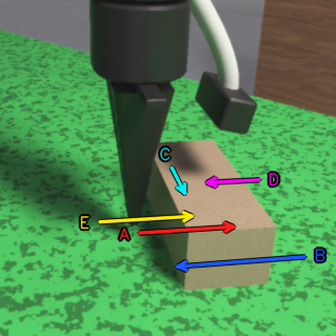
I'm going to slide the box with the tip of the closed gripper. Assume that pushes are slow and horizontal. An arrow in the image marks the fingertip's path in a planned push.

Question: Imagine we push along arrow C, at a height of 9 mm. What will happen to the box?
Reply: It slides along with almost no turn.
